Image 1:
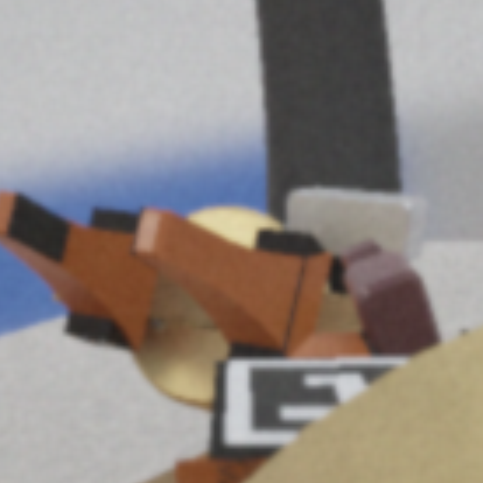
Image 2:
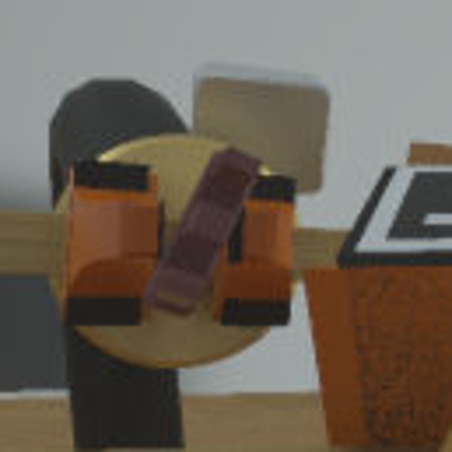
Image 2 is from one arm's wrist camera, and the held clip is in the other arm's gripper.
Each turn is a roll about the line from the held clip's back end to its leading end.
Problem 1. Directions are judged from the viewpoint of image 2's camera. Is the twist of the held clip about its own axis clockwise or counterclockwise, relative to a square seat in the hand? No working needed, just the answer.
clockwise
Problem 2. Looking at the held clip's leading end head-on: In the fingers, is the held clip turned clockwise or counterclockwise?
clockwise
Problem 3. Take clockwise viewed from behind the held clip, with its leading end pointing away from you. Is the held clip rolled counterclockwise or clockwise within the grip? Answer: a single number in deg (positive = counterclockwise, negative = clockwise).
21
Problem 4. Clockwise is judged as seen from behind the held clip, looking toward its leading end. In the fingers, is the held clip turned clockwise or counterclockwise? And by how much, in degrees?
counterclockwise, 21°
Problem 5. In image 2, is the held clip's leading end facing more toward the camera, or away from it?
toward
